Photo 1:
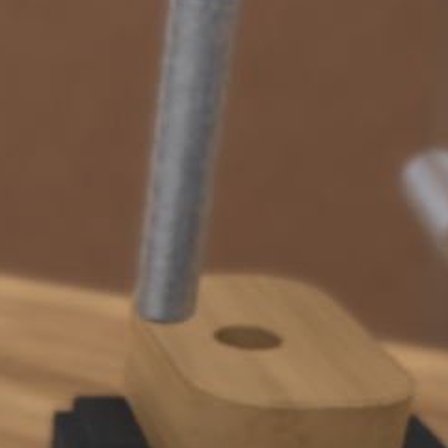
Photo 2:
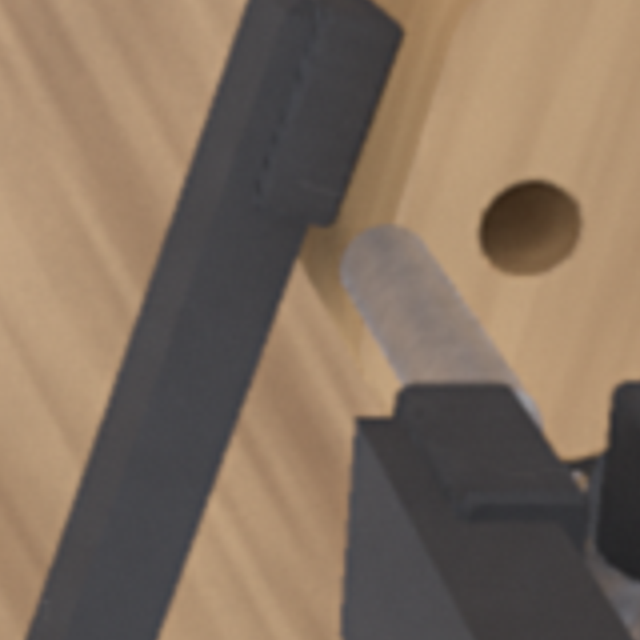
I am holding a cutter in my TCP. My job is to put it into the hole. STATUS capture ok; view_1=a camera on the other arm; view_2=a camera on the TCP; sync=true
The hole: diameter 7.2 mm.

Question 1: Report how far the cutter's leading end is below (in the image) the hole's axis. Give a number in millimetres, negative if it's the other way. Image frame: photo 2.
1.4
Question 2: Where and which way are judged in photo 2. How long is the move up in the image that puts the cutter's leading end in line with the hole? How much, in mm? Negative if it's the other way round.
1.4
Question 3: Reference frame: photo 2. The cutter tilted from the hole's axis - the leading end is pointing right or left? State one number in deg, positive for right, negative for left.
0
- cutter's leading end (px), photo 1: (163, 315)
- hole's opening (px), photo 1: (247, 336)
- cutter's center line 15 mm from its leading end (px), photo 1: (182, 172)
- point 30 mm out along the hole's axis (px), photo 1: (295, 48)
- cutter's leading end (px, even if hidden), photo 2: (383, 263)
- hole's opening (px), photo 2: (530, 229)
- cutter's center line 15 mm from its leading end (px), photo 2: (430, 337)
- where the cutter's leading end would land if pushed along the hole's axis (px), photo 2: (372, 246)
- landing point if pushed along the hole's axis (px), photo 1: (159, 350)
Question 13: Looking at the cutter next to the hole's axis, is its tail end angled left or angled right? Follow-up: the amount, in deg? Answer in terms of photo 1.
0°
